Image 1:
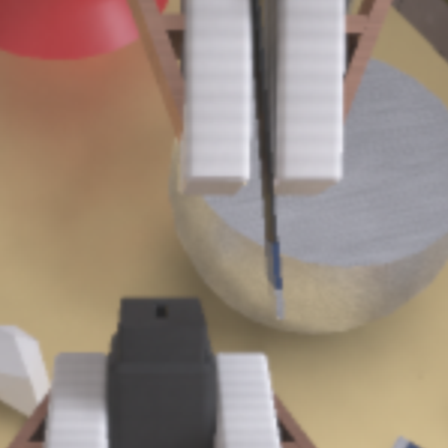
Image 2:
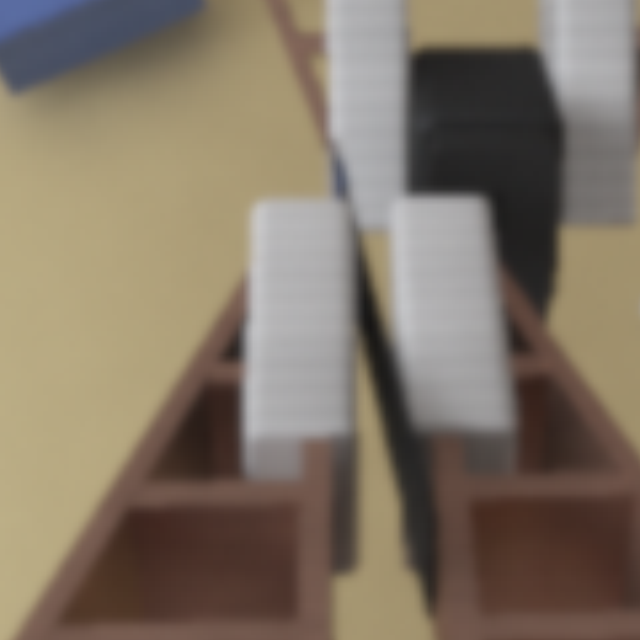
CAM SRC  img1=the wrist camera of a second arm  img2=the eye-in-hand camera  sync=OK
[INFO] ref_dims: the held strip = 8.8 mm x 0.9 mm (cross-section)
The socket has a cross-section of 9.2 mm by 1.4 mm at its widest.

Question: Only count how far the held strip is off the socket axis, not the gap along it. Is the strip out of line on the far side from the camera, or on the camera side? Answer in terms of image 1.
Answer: On the camera side, 6.3 mm.
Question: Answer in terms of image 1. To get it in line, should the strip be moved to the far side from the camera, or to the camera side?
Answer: To the far side from the camera, 6.3 mm.
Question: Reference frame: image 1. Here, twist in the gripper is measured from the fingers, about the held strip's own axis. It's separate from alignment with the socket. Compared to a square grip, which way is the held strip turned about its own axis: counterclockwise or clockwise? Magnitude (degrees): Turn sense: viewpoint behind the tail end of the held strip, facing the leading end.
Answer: 0 degrees
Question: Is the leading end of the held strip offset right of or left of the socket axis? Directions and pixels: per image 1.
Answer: right
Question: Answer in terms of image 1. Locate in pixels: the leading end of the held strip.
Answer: x=276, y=312
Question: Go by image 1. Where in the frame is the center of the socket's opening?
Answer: x=161, y=310
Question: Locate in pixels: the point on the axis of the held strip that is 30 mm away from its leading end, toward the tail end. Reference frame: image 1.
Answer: x=259, y=82
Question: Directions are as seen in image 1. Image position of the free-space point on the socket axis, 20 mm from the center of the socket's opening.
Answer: x=162, y=168
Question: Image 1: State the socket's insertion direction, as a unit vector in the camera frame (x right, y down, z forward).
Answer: [-0.01, 0.96, 0.28]
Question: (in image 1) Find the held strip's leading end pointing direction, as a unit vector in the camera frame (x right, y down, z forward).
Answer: [0.10, 0.96, 0.27]
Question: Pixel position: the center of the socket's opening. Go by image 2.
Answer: x=492, y=240
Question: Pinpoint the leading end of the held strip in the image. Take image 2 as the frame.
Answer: x=332, y=180
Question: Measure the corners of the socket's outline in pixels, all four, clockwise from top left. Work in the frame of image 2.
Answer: x=486, y=198, x=501, y=198, x=498, y=281, x=484, y=282
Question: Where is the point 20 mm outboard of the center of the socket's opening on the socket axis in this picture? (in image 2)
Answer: x=513, y=349
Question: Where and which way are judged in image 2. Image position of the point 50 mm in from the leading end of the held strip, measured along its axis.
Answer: x=416, y=508
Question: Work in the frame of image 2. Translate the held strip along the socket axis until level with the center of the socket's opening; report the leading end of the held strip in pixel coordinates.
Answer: x=332, y=173
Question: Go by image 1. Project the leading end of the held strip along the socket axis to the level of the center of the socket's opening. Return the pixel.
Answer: x=276, y=322
